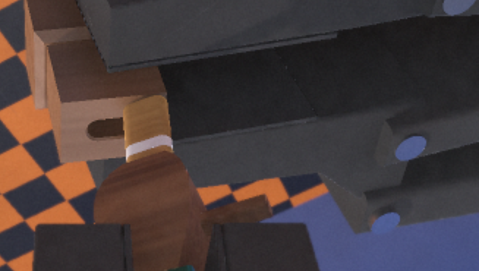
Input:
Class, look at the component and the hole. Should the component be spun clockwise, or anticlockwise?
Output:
clockwise
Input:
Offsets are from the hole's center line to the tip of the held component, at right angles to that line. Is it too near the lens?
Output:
Yes
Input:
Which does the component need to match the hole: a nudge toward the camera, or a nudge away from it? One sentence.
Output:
It needs a nudge away from the camera.
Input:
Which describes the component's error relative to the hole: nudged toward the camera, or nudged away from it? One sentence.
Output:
It's nudged toward the camera.
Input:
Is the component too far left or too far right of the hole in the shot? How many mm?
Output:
Right, 4.6 mm
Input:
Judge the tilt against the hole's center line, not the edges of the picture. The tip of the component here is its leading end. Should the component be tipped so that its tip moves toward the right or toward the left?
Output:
Its tip should move toward the left.
